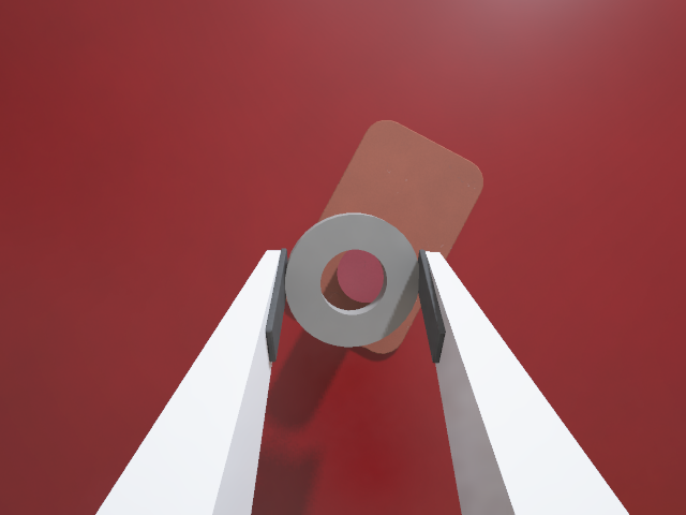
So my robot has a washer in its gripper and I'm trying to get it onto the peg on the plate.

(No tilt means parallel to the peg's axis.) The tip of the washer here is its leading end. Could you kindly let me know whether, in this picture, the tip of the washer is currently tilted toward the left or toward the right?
The tip is tilted toward the left.

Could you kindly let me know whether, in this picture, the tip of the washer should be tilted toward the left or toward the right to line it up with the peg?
The tip should be tilted toward the right.

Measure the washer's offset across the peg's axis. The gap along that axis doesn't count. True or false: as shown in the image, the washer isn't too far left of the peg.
False

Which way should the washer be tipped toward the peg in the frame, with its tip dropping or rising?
dropping

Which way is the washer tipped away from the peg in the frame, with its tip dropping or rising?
rising

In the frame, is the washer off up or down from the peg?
down

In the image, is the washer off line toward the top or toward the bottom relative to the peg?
Toward the bottom

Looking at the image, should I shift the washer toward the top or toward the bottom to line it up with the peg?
Shift it toward the top of the image.
